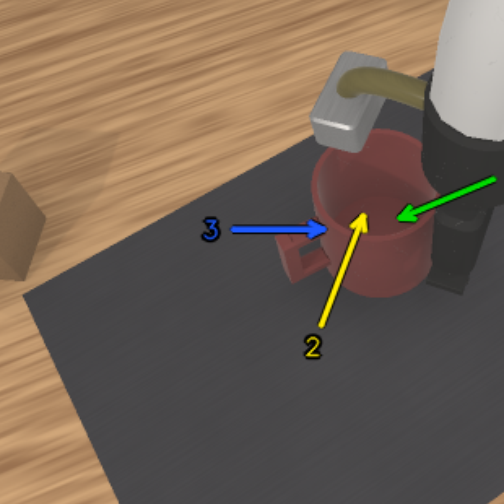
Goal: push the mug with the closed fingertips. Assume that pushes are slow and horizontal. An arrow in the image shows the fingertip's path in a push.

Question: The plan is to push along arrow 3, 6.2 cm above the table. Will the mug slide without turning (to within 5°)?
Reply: No
